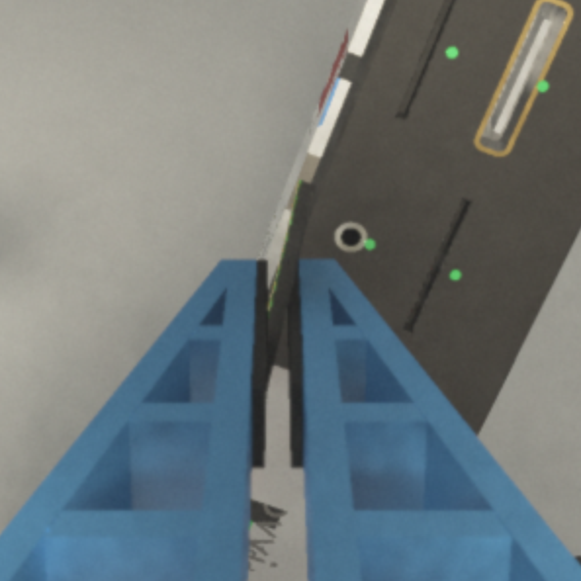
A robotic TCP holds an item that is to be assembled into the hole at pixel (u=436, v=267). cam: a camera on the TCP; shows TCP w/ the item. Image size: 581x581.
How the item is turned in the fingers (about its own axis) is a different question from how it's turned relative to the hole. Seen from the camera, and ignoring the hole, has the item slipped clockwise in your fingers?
Yes

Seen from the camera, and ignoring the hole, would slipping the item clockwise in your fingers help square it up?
No

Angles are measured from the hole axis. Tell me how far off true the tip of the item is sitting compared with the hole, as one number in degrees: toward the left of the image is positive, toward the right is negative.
5°

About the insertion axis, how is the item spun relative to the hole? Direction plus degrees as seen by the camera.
CCW 7°

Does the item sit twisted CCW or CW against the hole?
It sits twisted 7° CCW.

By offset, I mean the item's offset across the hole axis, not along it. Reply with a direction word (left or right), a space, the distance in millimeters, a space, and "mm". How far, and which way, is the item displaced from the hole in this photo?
left 28 mm

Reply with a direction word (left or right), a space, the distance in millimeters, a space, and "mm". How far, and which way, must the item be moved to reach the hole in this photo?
right 28 mm

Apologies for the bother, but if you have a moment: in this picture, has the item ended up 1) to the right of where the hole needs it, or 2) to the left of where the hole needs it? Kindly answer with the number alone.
2

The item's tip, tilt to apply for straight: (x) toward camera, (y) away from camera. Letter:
x

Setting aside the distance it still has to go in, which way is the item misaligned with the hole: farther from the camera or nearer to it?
Nearer
